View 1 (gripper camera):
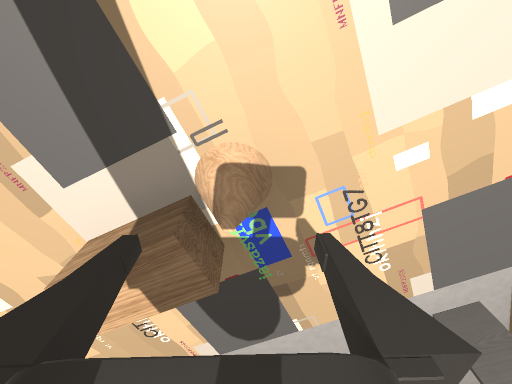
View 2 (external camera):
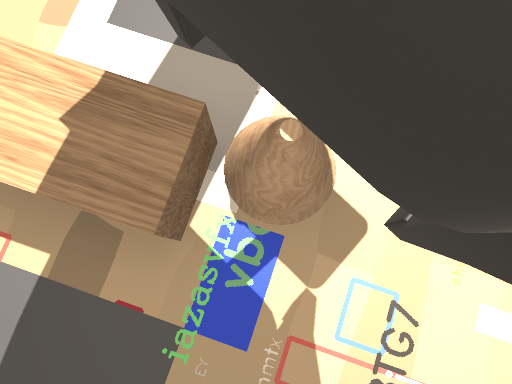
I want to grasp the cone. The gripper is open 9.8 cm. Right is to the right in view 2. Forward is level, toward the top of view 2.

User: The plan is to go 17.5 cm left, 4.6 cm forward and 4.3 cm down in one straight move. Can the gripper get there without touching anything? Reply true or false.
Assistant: false
